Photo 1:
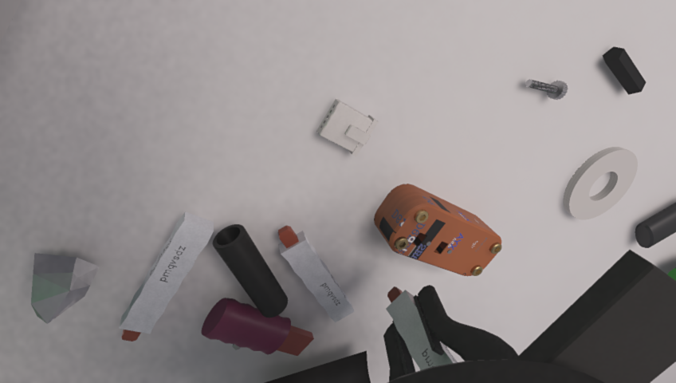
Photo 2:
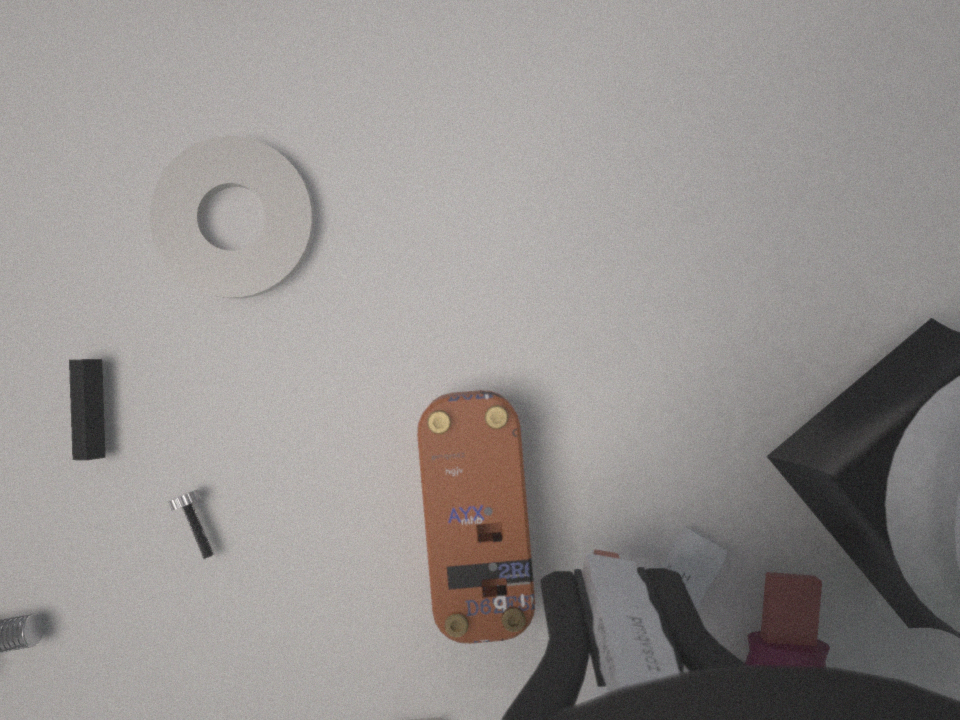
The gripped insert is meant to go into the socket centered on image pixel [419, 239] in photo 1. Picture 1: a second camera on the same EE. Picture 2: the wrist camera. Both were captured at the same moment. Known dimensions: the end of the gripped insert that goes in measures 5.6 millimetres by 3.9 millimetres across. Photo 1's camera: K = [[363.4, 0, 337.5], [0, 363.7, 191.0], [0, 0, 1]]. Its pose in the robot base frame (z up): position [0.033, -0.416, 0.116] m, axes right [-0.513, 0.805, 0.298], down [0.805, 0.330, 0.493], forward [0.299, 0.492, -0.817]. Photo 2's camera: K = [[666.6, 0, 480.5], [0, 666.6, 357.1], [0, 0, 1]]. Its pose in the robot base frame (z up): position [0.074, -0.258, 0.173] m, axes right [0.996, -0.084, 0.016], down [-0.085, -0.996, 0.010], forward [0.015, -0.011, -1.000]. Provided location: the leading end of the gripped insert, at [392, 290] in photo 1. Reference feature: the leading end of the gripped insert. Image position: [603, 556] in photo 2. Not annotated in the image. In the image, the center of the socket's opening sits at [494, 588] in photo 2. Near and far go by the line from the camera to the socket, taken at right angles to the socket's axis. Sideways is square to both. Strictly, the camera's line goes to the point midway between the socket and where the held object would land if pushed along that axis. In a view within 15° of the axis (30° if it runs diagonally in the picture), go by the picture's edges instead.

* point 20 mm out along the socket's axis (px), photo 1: [446, 274]
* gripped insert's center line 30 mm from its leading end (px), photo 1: [425, 345]
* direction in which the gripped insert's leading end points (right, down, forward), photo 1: [-0.25, -0.39, 0.88]
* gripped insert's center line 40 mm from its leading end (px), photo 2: [634, 651]
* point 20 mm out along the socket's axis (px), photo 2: [498, 623]
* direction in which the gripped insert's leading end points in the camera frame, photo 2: [0.05, -0.12, 0.99]
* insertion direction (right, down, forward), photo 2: [-0.02, -0.01, 1.00]
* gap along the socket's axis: 0 mm
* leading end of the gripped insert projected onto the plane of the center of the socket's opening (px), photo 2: [603, 555]
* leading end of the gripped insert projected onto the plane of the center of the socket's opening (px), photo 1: [392, 290]
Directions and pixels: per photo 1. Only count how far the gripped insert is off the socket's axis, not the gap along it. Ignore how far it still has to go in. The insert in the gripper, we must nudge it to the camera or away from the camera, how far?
To the camera, 17 mm.
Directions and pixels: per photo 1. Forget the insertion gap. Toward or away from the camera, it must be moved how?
Toward the camera
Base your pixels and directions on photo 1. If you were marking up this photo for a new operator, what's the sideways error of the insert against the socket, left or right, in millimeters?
Left, 21 mm
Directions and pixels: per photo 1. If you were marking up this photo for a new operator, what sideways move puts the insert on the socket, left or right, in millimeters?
Right, 21 mm
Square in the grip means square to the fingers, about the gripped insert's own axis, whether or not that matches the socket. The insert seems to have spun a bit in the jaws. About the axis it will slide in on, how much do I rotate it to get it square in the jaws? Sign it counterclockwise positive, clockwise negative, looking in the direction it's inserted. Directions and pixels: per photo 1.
10°
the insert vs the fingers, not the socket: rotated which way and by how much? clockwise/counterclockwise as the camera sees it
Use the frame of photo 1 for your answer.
clockwise, 10°
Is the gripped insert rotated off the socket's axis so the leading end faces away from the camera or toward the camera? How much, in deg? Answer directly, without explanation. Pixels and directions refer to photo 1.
away, 7°
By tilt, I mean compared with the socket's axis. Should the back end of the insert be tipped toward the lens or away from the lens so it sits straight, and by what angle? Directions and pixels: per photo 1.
Away from the lens, 7°
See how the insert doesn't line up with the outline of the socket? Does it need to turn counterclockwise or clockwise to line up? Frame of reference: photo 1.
counterclockwise
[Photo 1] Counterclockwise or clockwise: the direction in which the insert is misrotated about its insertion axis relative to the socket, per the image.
clockwise
